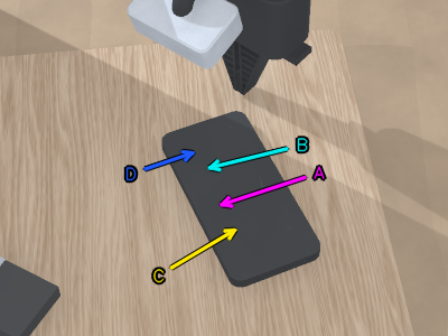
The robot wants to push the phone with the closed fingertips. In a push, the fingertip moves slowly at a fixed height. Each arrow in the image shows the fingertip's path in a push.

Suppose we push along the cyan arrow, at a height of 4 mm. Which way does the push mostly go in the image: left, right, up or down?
left

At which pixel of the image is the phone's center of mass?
[238, 194]

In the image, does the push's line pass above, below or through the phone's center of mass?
Above it

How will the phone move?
It slides, and turns counterclockwise by about 35° (seen from above).
